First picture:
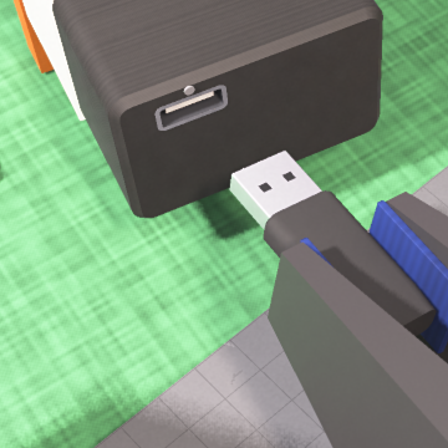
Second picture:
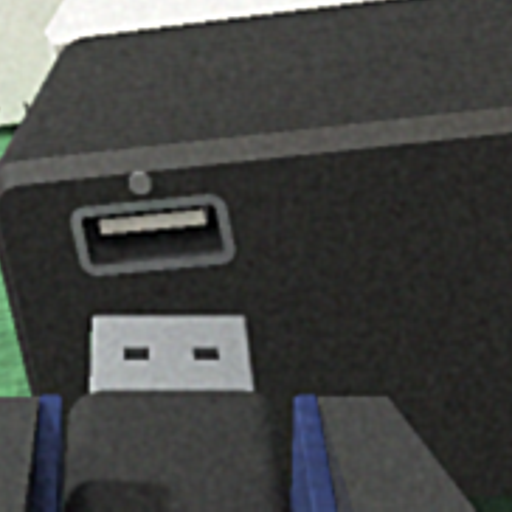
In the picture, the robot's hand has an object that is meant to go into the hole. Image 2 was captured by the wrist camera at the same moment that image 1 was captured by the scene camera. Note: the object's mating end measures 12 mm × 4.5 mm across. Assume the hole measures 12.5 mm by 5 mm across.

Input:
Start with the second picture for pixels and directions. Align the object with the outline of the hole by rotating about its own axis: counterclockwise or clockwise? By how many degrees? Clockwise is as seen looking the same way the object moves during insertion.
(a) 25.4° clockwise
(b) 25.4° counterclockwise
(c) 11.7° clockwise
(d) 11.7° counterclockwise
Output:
d
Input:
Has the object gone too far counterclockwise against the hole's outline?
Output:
No
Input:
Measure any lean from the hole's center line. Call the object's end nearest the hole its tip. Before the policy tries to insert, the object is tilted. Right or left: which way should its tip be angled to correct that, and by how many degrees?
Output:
Right, 10.0 degrees
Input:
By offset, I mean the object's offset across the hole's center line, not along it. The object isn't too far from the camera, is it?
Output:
No, it isn't.
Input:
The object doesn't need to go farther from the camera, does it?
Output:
Yes, it does.
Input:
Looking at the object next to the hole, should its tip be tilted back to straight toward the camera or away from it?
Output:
Its tip should be tilted back toward the camera.
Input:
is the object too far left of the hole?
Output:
no
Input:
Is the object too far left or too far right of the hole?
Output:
right
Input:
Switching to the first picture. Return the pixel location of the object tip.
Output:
[257, 169]
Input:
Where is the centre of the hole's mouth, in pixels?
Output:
[191, 107]
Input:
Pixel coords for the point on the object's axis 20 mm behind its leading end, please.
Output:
[323, 244]
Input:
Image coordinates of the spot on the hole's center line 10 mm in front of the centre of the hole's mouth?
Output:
[213, 145]
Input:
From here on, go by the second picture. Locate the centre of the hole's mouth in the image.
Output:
[152, 235]
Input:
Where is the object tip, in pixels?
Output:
[168, 339]
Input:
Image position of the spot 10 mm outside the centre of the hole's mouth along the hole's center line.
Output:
[132, 293]
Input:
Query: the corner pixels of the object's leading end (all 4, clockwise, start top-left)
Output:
[92, 314], [245, 314], [244, 365], [92, 365]
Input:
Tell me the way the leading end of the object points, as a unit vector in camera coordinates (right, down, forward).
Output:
[0.00, -0.27, 0.96]
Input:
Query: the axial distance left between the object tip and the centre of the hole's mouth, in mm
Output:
18.9
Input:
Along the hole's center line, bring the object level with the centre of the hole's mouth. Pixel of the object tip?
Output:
[203, 224]
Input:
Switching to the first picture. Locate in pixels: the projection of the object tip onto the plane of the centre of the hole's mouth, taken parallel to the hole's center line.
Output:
[215, 97]
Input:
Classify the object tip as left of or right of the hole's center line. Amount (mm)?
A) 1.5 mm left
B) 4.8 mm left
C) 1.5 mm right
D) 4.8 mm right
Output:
D
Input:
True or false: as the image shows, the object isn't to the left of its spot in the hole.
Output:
True
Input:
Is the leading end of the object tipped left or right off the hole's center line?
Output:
Left
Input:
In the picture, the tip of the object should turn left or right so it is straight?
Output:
right
